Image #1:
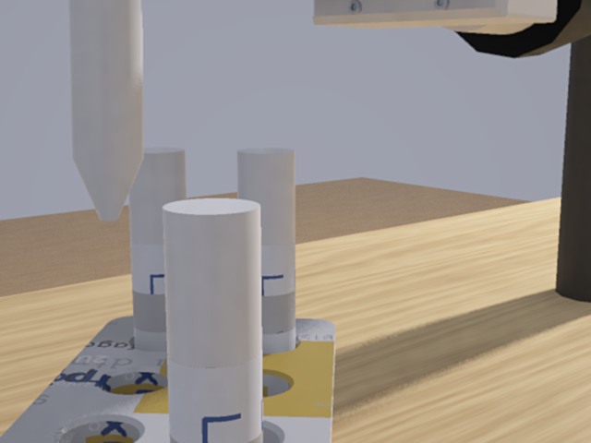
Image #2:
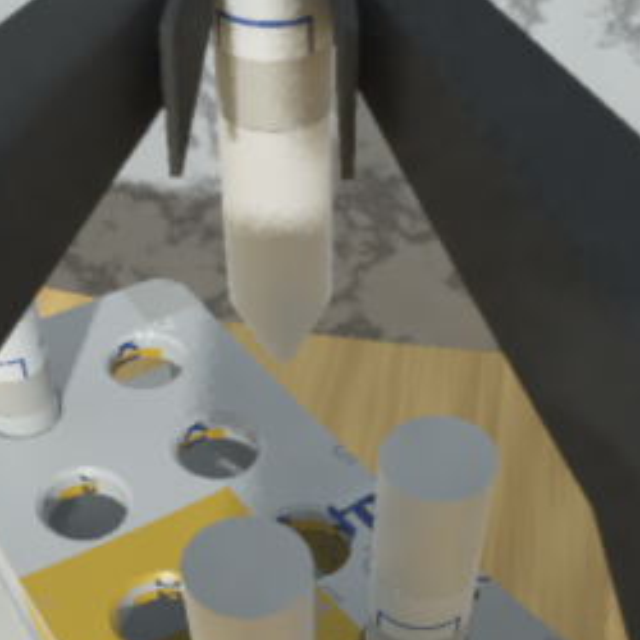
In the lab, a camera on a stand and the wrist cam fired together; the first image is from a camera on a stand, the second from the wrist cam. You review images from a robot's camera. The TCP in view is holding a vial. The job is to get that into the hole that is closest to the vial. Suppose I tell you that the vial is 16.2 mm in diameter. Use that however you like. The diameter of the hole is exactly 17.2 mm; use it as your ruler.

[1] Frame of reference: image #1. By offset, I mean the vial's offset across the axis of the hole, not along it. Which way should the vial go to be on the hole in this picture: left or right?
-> right

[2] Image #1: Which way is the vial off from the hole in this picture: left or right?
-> left

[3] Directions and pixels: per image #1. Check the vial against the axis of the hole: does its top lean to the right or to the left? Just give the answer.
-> right

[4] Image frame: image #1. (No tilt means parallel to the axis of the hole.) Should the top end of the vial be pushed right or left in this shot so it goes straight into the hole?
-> Left.

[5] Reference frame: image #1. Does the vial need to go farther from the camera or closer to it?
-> Farther from the camera, by 8 mm.

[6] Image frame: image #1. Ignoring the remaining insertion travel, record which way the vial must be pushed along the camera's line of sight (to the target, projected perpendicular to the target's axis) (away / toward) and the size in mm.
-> Away, 8 mm
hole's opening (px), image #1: [135, 379]
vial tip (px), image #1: [109, 219]
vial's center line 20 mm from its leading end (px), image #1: [107, 133]
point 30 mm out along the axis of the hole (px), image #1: [131, 265]
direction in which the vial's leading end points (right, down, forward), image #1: [-0.02, 0.99, 0.17]
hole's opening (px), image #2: [306, 541]
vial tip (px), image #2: [282, 354]
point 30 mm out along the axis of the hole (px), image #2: [304, 444]
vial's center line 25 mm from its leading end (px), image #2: [278, 242]
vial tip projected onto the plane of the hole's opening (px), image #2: [286, 505]
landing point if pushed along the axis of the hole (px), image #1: [116, 394]
